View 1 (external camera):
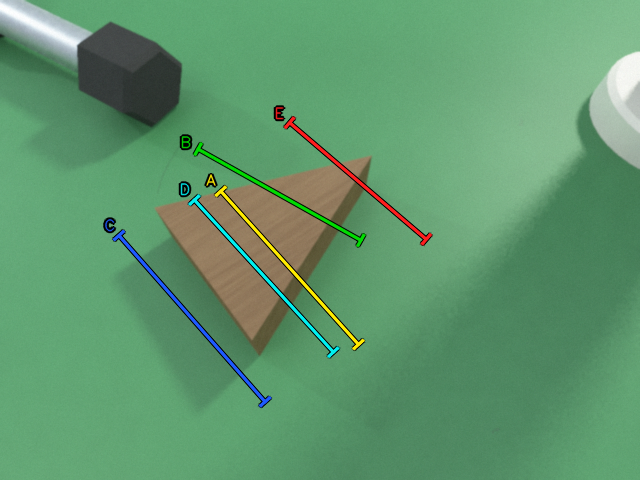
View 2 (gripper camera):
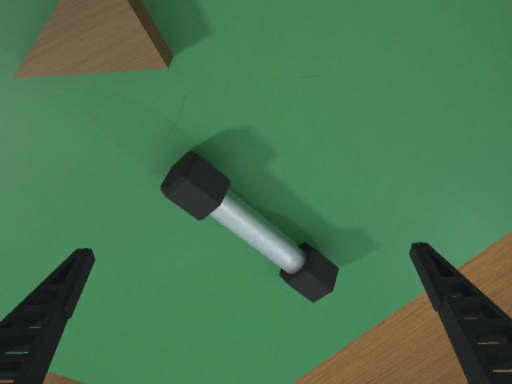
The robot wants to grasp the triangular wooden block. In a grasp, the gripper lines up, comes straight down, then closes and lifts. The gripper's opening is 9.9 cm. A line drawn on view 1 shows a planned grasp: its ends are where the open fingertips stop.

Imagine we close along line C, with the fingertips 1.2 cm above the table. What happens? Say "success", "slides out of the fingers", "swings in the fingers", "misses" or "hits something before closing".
misses
